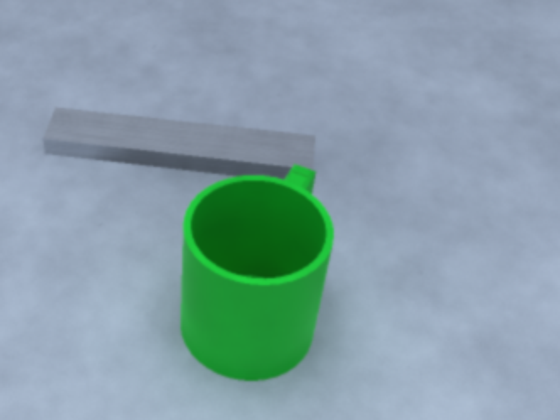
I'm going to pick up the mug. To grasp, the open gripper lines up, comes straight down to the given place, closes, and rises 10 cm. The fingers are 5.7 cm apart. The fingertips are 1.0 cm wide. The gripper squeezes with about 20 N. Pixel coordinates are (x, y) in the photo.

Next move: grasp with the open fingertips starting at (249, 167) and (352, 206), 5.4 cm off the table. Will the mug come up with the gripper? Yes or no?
Yes
